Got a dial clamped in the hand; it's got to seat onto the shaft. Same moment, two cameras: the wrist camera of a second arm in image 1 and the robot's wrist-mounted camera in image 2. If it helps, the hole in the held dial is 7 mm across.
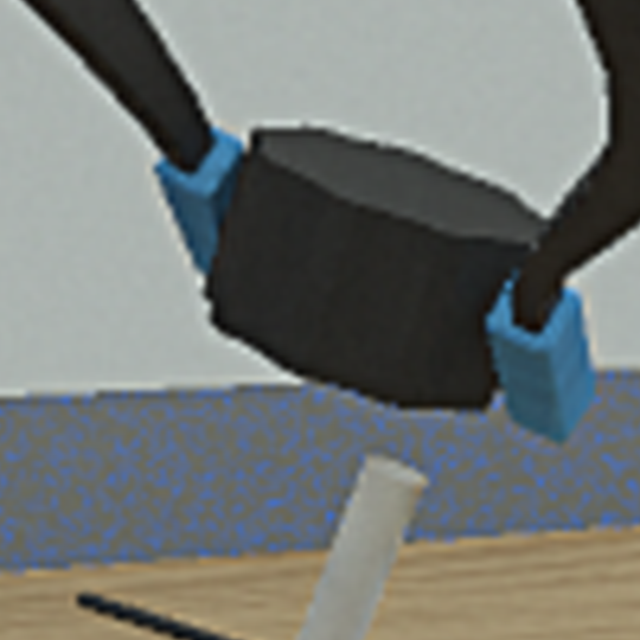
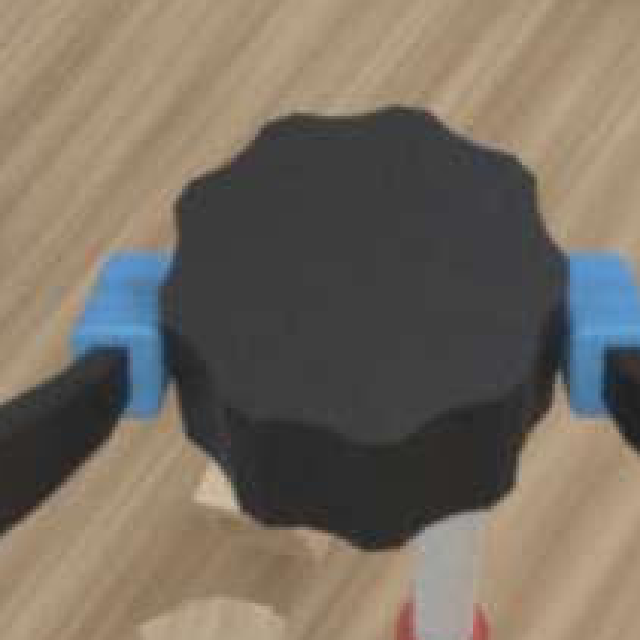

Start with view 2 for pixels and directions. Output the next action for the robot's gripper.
Tilt the dial's tail end 4° away from the viewer, pivoting on its leading end. Shift the dial 8.6 mm to the right and 2.7 mm away from the viewer. Then guide it straight on.
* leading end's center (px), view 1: [350, 348]
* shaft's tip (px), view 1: [395, 470]
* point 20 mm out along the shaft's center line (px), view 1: [463, 295]
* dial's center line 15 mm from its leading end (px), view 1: [394, 215]
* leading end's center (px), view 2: [365, 382]
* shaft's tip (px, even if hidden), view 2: [457, 424]
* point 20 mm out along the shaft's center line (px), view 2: [467, 295]
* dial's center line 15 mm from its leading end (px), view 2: [363, 286]
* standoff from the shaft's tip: 10.3 mm
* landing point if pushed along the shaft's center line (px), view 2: [365, 445]
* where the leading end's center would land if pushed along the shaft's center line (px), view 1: [317, 438]
